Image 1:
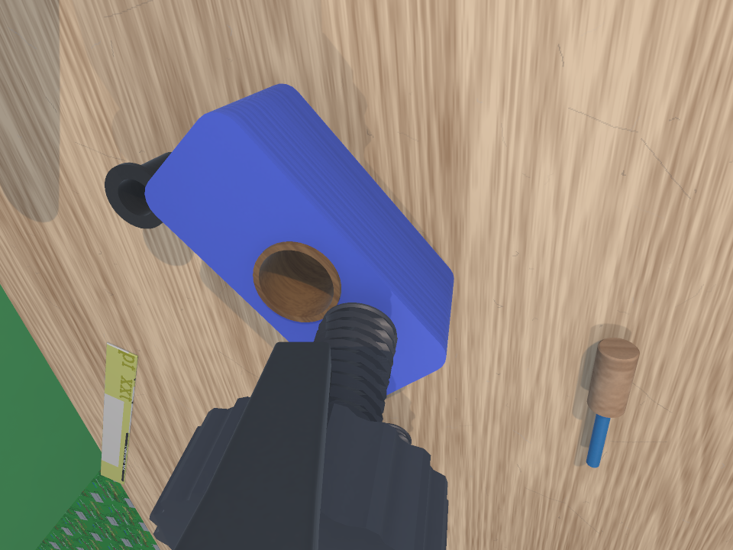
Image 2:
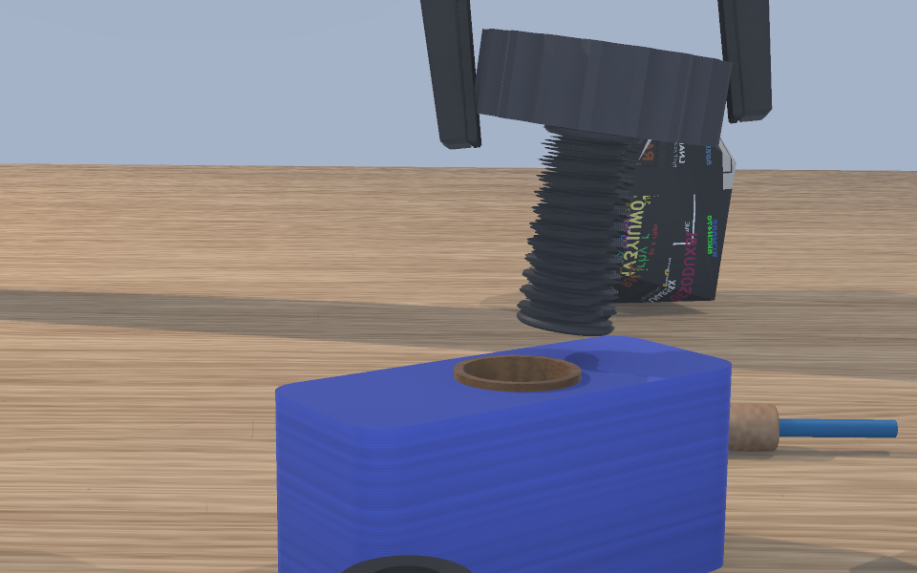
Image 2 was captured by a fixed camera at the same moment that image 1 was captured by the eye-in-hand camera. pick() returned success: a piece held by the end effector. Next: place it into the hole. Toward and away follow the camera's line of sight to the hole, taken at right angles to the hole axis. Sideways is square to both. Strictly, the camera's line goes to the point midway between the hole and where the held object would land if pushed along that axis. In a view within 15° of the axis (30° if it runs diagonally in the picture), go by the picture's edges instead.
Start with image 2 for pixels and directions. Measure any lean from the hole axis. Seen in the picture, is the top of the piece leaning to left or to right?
right
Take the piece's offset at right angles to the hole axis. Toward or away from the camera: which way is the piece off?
Away from the camera
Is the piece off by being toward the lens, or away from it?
Away from the lens, 17.5 mm.
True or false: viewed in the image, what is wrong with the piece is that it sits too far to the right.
True
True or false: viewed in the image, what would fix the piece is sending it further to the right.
False
